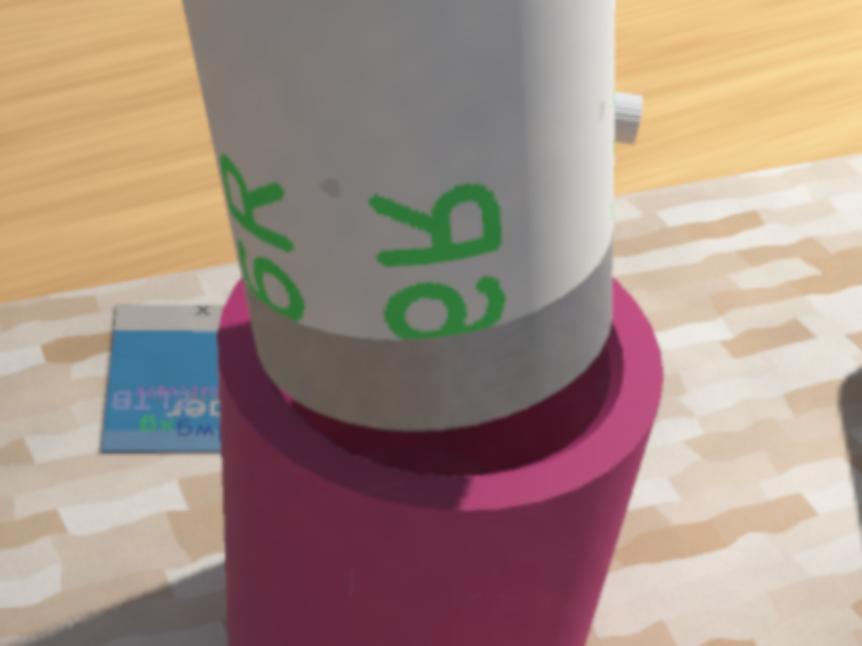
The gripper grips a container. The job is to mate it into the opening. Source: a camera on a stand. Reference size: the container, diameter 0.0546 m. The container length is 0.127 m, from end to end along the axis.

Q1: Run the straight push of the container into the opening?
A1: Not yet. Tilt the container's rear end 11 deg right and 5 deg to the near side, pivoting on its lower end. Move the container 1.7 mm right and 12.1 mm to the far side. Then slide it straight in.
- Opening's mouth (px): (442, 342)
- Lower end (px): (433, 326)
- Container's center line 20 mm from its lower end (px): (421, 212)
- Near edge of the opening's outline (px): (426, 465)
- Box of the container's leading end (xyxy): [272, 239, 597, 430]
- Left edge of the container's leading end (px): (274, 330)
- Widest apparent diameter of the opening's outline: 345 px
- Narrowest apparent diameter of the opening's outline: 227 px
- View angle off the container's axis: 55 deg
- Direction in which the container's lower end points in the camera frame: [0.10, 0.75, 0.66]
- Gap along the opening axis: 13.5 mm
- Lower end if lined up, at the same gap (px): (450, 278)
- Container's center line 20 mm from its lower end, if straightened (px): (446, 220)
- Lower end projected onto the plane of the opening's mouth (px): (425, 389)
